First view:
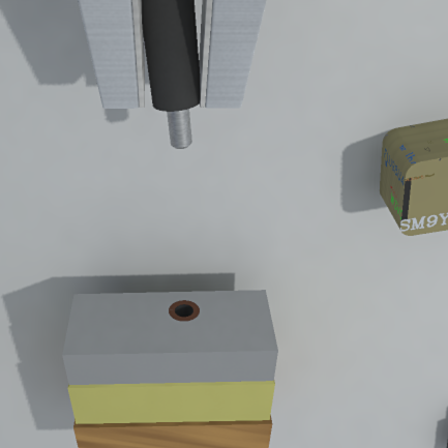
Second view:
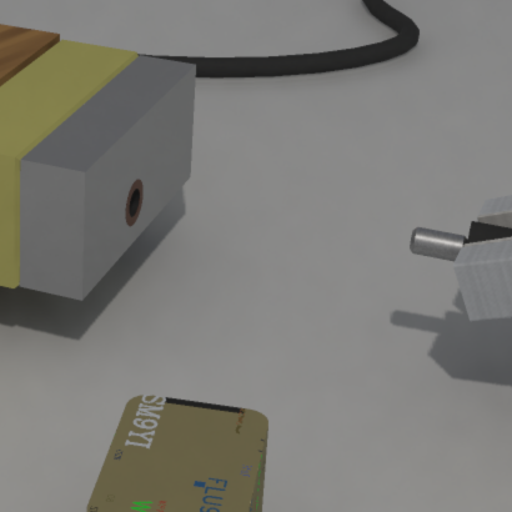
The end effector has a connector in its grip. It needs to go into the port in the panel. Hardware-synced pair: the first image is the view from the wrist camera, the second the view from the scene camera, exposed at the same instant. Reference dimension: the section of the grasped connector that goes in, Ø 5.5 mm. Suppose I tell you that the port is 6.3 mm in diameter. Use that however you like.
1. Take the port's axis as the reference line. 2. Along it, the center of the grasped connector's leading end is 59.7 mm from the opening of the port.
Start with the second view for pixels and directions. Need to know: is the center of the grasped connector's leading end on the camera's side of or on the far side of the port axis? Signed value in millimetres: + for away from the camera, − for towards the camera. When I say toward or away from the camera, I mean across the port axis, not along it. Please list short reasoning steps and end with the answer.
The second view: leading end at (411, 239), port at (134, 202)
The first view: leading end at (181, 145), port at (184, 310)
Let g be the gap along the axis, d the offset away from the second view's camera, and s the offset downward in the second view
s ≈ -3.7 mm
In the second view it looks 56.1 mm out along the axis: 0.95 g + 0.31 d = 56.1
In the first view it looks -0.1 mm across the axis (right is positive): -0.9 d + 0.44 s = -0.1
Solving: g = 59.6 mm, d = -1.7 mm
Answer: -1.7
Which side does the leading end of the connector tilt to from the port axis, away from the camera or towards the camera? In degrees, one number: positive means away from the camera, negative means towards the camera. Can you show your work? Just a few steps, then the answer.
Leading end at (411, 239)
10 mm back along its center line: (461, 248)
If it were straight, that would be at (461, 249)
The difference has a component of 0.6 px away from the camera
At about 0.6 px/mm, that's 0.6 / 0.6 = 1.0 mm
Its tail end leans asin(1.0 / 10) = 6° that way, so its leading end points towards the camera
Answer: -6
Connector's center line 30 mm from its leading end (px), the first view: (167, 14)
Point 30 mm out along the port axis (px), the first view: (183, 234)
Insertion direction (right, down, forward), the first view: [0.02, 0.75, 0.66]
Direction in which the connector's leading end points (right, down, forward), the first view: [0.11, 0.77, 0.63]
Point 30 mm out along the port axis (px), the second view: (268, 229)
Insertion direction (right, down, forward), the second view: [-0.93, -0.17, 0.34]
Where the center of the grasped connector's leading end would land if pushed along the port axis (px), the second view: (135, 185)
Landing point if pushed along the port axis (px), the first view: (183, 319)
